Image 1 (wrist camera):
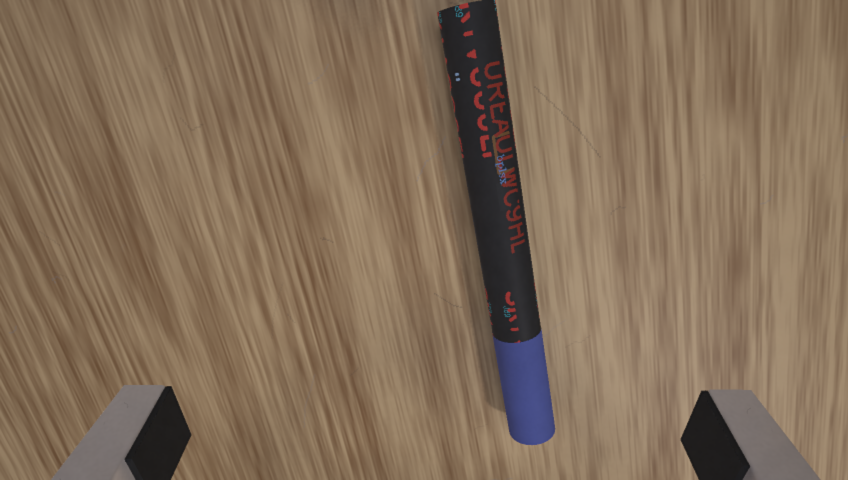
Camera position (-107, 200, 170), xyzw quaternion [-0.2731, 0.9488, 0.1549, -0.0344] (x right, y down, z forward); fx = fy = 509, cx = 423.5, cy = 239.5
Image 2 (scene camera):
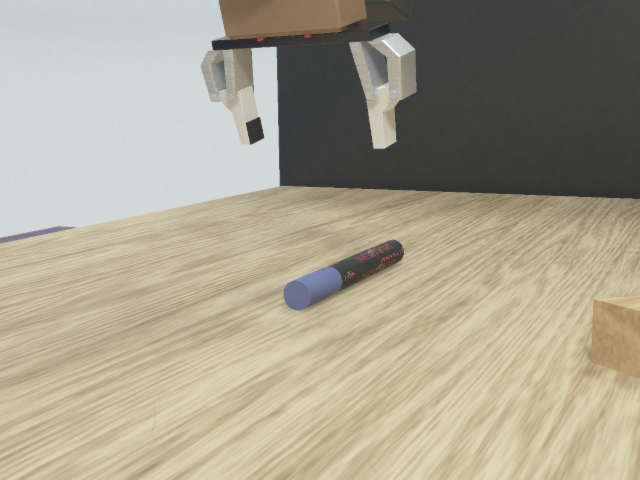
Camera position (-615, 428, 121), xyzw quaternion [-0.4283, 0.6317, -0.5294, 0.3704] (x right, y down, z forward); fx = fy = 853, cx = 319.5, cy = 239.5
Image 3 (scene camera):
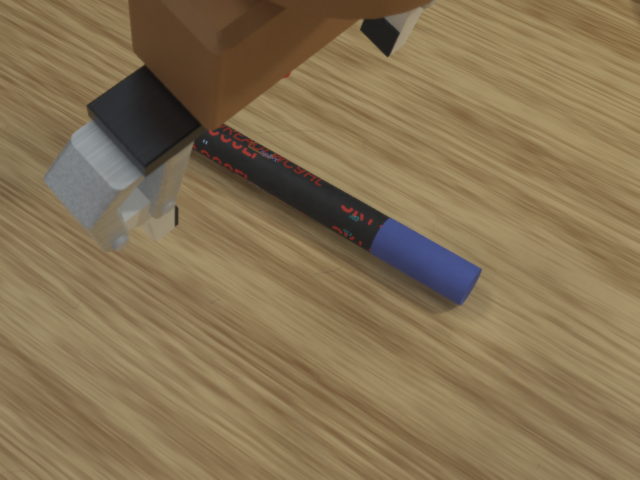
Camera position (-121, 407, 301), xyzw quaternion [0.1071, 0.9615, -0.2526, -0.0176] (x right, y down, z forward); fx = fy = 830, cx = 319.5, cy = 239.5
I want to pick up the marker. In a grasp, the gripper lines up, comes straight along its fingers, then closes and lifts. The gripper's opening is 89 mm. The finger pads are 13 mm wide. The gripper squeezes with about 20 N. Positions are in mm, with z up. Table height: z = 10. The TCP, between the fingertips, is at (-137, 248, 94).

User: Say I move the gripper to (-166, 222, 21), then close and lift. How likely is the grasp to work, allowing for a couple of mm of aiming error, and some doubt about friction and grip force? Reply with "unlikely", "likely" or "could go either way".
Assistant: could go either way
